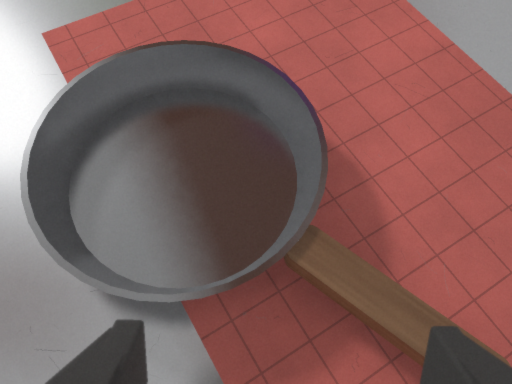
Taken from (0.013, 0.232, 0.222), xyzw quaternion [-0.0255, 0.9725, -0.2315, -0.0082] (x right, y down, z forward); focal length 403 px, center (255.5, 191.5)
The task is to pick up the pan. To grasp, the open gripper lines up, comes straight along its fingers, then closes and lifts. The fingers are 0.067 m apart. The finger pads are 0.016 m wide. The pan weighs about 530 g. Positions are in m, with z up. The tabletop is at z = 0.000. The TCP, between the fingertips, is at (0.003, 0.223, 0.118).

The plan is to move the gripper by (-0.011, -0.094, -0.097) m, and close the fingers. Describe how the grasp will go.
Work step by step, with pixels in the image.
Open fingertips: (231, 189) and (350, 192)
Their height above the table: 0.021 m
Way in: clear.
The fingers overlap it by 0.026 m from their tips.
Width at the pads: 0.016 m
Once gripped, the pads press on it about 10° from head-on.
Weight: about 530 g
Center of mass: (193, 177)
That's more twist than the pads can resist.
Answer: It swings in the fingers, since they grip too far from its center of mass.

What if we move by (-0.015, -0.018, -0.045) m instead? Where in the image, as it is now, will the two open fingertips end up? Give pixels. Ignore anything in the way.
(223, 313) and (408, 317)
